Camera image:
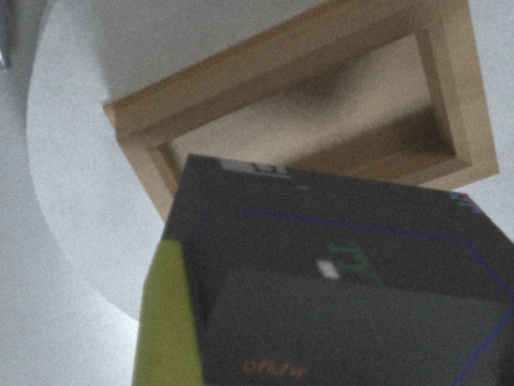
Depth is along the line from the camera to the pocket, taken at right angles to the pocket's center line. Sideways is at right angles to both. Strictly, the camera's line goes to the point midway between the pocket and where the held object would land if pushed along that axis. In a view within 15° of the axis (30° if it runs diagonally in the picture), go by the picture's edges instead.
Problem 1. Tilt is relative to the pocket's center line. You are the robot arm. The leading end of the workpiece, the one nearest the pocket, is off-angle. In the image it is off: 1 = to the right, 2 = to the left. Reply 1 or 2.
2

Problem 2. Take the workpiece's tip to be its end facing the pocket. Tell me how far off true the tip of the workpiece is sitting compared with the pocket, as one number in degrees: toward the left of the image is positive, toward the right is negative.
4°

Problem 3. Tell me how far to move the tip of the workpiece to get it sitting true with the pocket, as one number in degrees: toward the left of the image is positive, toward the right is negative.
-4°

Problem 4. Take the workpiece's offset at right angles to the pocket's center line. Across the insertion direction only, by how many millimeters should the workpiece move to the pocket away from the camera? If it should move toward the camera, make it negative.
-4.6 mm

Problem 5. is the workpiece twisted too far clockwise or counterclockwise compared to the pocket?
clockwise

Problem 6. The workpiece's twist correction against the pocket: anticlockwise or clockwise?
The twist correction is anticlockwise.

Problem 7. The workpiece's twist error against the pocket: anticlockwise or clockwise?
The twist error is clockwise.

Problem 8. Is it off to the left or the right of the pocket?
left

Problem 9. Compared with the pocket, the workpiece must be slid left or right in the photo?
Right
